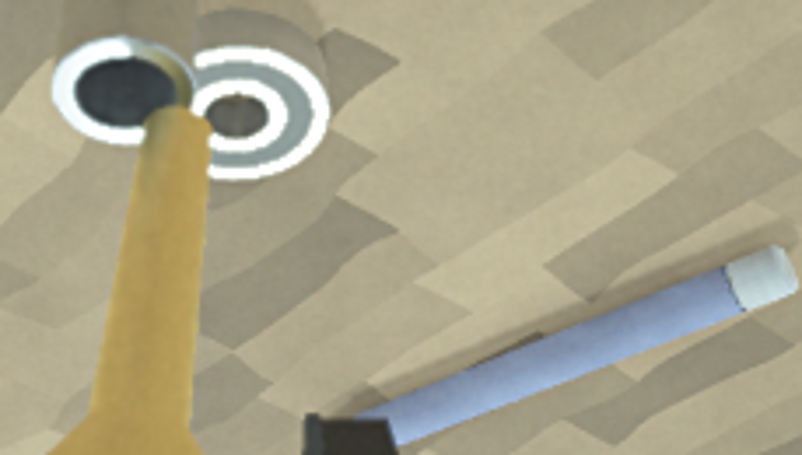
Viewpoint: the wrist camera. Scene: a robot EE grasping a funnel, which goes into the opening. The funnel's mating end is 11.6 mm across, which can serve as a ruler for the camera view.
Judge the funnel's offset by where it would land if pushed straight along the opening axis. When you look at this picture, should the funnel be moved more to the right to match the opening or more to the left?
left
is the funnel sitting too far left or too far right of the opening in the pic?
too far right
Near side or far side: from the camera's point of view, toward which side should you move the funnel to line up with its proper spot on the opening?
Near side
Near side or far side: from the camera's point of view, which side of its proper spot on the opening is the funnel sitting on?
Far side
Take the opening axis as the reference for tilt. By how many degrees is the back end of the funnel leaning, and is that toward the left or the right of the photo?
5°, toward the left.
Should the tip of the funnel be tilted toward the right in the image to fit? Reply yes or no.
no
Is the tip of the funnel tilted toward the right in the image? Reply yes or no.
yes
